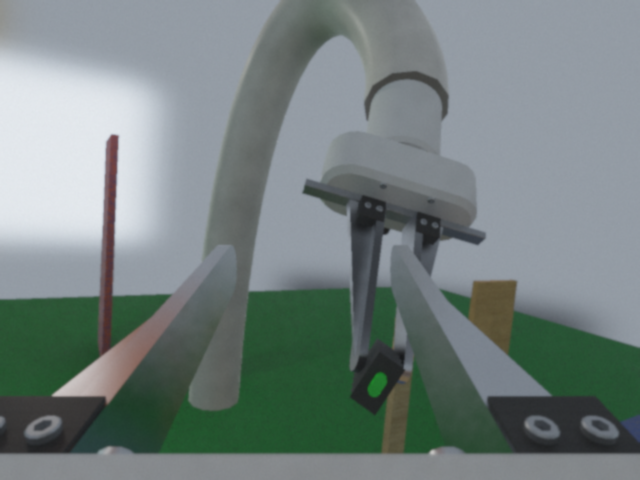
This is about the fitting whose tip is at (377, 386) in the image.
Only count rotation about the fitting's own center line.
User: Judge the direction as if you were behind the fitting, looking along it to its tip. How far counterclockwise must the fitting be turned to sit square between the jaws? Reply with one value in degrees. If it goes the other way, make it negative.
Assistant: -18.6
